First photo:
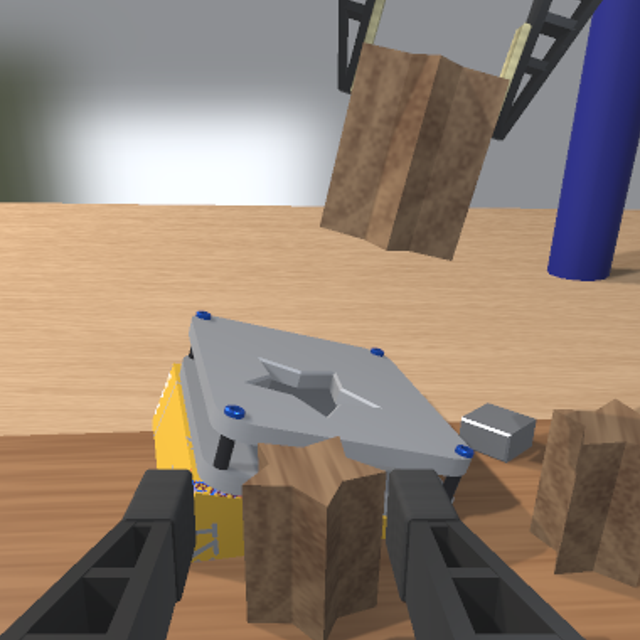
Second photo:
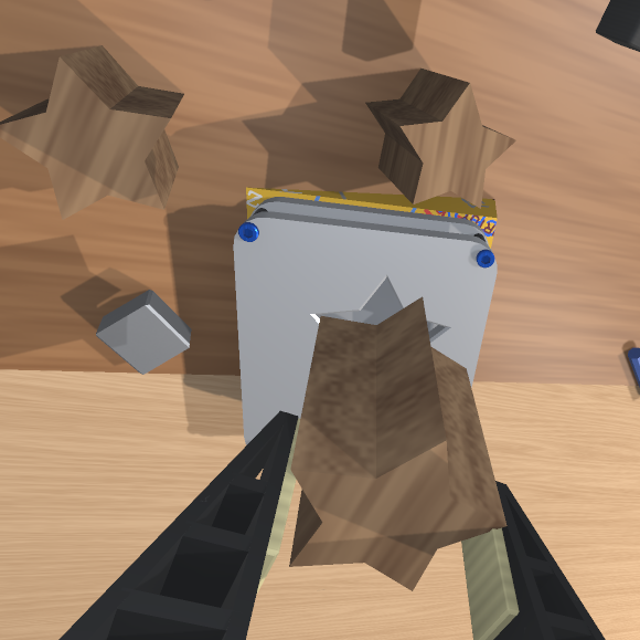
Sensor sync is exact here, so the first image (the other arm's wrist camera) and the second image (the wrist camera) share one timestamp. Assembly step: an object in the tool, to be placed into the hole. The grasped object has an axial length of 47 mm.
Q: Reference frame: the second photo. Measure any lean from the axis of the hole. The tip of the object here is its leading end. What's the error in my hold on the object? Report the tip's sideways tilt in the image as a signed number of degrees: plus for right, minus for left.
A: -2.2°
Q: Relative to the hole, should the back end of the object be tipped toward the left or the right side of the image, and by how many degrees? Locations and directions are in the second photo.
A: Toward the left side, 2.2 degrees
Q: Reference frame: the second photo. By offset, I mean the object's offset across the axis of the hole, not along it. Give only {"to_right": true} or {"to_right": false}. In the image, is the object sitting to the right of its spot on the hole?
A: {"to_right": true}
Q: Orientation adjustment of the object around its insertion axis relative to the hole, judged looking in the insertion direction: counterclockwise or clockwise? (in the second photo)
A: counterclockwise
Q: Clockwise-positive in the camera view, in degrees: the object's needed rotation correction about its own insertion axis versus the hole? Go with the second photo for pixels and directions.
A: -18.6°
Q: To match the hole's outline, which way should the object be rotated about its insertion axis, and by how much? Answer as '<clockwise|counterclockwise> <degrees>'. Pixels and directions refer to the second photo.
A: counterclockwise 18.6
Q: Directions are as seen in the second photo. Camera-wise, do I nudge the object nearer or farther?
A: farther
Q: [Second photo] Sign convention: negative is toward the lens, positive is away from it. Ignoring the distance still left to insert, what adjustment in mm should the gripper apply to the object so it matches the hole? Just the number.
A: 30.3
